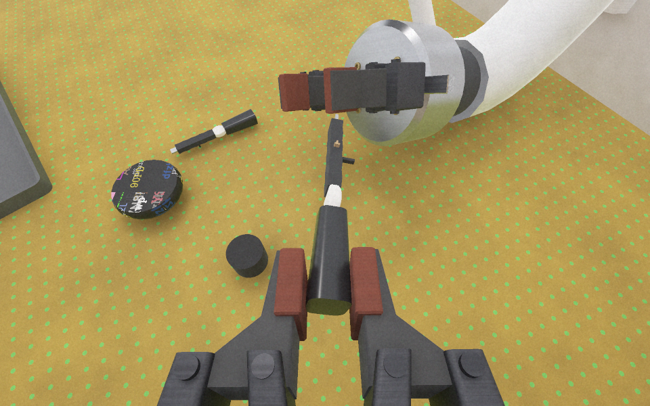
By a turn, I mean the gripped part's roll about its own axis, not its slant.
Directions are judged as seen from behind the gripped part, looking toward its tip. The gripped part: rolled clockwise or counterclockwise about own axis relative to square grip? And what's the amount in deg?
Clockwise, 12 deg
